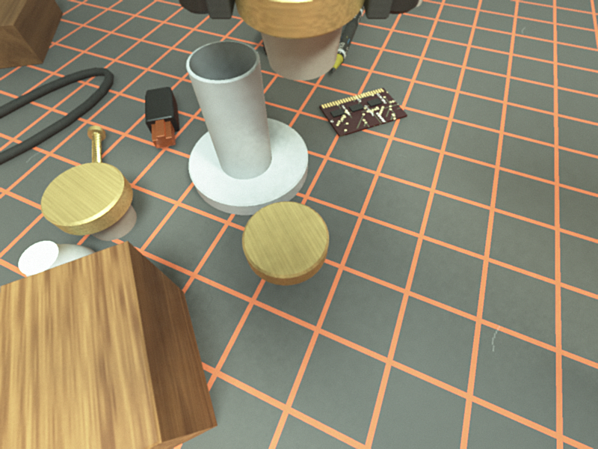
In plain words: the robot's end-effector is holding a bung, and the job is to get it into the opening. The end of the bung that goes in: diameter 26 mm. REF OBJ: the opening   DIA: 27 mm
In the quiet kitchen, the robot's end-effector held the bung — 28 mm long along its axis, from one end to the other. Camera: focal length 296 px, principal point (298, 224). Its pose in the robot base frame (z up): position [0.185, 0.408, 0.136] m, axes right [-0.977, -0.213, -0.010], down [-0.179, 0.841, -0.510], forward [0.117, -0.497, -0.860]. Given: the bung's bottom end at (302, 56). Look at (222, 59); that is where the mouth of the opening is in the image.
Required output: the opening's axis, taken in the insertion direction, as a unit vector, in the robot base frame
[0.00, 0.00, -1.00]
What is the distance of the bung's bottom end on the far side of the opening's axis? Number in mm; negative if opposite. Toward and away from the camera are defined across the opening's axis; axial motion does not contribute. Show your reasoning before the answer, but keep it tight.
Bottom at (302, 56), opening at (222, 59)
Gap along the axis ≈ 10.9 mm
Pushed straight in, it lands at (302, 85)
Its miss has a component of 33.3 px towards the camera
Scale that way ≈ 1.54 px/mm
Offset = 33.3 / 1.54 = 21.6 mm
So: -21.6
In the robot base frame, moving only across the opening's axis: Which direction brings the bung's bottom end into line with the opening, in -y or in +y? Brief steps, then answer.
Move right ≈ -29.2 mm, along [-0.94, -0.35, 0.00]
Move away from the camera ≈ 21.6 mm, along [0.35, -0.94, 0.00]
y: -29.2 × -0.35 + 21.6 × -0.94 = -10.1 mm
So: -y
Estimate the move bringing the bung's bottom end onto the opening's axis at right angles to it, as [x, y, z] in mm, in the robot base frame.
[34.9, -10.1, 0.0]
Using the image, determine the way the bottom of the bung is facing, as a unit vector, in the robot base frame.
[-0.02, -0.11, -0.99]
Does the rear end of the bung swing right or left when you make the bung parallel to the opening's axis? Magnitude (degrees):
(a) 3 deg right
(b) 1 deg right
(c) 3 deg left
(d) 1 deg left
a
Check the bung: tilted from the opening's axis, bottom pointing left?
No
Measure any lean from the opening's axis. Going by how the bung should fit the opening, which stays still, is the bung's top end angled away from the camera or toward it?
The top end is angled 6 degrees toward the camera.
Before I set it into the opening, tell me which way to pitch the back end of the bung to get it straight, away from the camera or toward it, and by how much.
Away from the camera by 6°
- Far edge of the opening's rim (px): (222, 41)
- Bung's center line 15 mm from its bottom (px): (300, 9)
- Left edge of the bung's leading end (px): (269, 61)
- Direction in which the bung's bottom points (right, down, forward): [0.05, 0.42, 0.91]
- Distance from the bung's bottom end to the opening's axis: 36.3 mm
